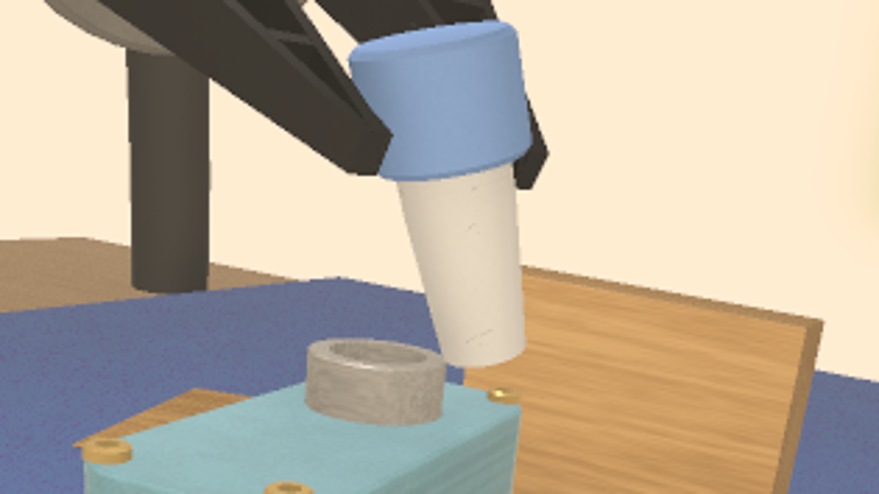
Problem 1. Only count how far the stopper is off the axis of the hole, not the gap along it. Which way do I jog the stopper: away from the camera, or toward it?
away

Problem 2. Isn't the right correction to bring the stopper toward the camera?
No

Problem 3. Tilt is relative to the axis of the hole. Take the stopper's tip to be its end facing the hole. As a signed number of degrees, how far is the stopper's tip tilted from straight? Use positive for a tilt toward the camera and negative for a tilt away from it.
-9.8°

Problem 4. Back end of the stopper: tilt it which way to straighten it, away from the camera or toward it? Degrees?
Away from the camera, 9.8°

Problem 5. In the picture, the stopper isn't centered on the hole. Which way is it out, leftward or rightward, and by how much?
Rightward, 18 mm

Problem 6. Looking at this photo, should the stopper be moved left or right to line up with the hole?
It should be moved left.

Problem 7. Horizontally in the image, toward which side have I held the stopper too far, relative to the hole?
The right.

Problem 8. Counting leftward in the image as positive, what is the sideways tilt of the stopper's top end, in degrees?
15.7°

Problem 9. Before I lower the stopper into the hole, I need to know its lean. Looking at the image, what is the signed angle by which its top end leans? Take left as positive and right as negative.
15.7°

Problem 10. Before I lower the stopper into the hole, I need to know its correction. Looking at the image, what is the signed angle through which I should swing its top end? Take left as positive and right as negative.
-15.7°
